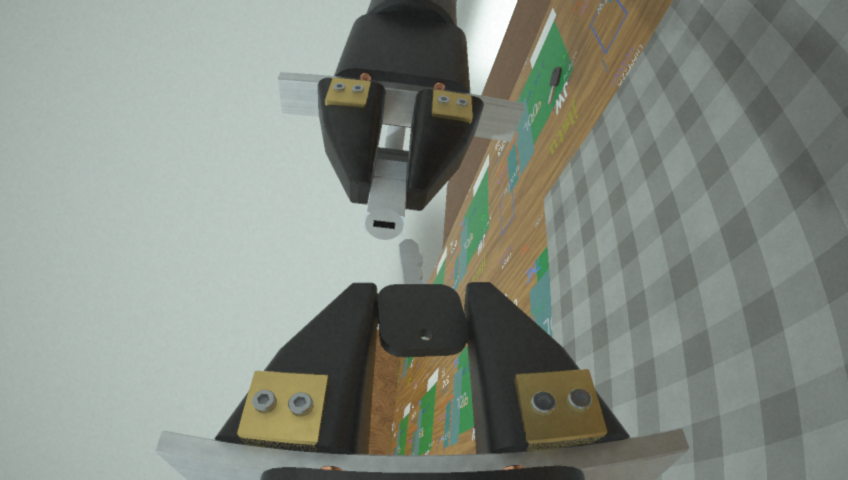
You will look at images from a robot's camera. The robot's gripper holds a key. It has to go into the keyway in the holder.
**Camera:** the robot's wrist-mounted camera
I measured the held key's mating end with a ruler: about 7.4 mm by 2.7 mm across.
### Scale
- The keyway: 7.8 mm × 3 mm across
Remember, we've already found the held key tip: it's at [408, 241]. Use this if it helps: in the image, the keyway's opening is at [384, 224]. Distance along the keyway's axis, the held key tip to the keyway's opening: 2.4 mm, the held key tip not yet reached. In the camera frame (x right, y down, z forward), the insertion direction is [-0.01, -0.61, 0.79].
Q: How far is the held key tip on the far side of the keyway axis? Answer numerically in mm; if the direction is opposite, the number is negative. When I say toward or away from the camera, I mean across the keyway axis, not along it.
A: 5.0
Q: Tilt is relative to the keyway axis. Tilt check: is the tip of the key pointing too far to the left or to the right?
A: left
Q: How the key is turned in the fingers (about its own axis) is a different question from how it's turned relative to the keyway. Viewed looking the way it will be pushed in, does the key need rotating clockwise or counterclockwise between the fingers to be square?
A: counterclockwise
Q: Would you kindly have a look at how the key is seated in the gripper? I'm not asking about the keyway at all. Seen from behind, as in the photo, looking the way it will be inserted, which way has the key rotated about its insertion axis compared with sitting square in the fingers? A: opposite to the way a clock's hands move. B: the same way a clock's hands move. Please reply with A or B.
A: B
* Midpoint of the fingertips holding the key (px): [421, 296]
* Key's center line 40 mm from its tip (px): [423, 329]
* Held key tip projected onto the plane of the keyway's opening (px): [408, 237]
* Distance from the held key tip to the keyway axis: 10.1 mm
